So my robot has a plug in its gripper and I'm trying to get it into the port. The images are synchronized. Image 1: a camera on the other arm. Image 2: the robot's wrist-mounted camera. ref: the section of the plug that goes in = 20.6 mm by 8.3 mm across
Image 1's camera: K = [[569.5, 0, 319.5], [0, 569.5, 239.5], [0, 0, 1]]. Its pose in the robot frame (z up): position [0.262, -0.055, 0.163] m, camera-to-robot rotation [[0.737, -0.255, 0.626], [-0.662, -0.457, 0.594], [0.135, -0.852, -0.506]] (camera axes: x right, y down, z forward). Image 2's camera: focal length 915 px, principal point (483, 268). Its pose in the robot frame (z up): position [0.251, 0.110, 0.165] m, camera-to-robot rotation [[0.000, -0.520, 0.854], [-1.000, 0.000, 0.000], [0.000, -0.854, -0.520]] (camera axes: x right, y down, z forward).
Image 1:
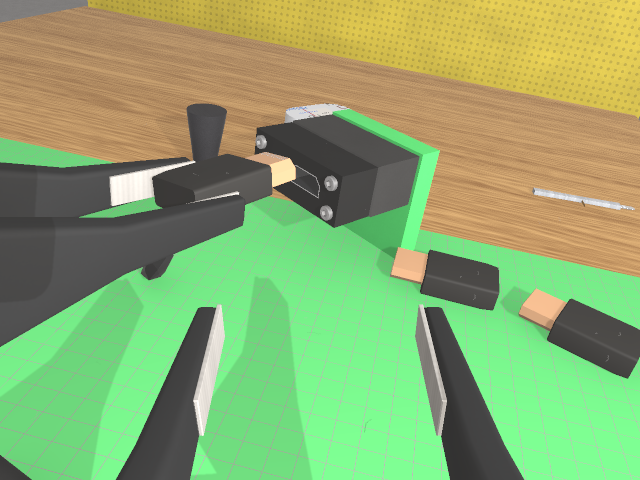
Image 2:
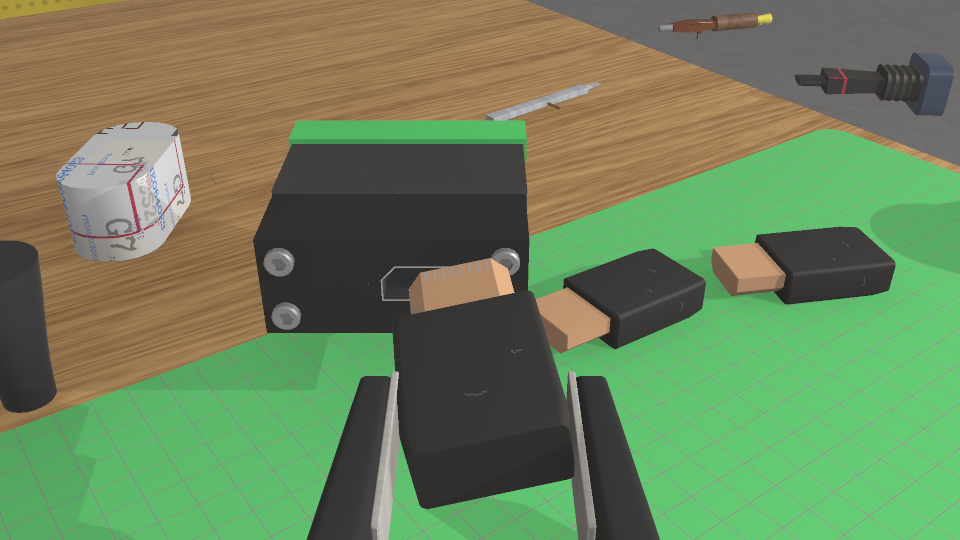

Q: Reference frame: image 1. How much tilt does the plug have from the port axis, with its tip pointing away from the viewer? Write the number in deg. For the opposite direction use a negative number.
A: 5.6
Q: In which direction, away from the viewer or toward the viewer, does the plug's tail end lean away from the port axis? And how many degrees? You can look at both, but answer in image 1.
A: 5.6° toward
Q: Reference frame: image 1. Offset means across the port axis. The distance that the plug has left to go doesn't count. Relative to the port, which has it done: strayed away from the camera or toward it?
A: toward
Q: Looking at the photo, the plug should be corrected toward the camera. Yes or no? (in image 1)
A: No
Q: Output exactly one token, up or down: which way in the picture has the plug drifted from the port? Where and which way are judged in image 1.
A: up
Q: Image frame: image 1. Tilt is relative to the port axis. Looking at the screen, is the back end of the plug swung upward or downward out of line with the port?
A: downward
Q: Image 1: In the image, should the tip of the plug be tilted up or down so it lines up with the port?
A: down
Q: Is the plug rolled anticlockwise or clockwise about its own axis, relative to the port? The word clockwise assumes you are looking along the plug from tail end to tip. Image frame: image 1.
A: Anticlockwise
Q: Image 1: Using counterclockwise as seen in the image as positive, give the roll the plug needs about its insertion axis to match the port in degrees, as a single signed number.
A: -9.6
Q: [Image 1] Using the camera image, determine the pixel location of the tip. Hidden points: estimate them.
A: (278, 164)
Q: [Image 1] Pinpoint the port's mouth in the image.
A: (304, 179)
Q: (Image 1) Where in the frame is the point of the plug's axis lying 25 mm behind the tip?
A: (233, 178)
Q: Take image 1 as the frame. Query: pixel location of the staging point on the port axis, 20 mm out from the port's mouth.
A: (271, 188)
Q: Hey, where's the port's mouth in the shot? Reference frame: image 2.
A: (427, 283)
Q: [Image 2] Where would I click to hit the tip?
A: (458, 281)
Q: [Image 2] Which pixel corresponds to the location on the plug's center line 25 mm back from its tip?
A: (472, 356)
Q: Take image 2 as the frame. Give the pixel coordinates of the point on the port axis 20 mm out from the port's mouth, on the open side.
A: (422, 333)
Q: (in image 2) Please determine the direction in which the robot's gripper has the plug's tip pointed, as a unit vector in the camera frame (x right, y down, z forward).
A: [-0.12, -0.53, 0.84]
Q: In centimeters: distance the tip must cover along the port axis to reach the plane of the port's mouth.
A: 2.45 cm
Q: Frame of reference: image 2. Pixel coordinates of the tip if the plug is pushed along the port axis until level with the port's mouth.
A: (461, 224)
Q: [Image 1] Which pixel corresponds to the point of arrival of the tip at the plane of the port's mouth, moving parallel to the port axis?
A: (320, 155)
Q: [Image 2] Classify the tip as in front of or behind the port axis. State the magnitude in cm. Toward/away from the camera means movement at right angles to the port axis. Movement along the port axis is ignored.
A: 1.66 cm in front
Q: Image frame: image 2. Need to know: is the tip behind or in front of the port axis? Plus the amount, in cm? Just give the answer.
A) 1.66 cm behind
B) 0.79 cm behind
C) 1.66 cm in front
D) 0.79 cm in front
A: C
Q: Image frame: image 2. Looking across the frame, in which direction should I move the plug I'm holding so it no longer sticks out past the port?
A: To the left.
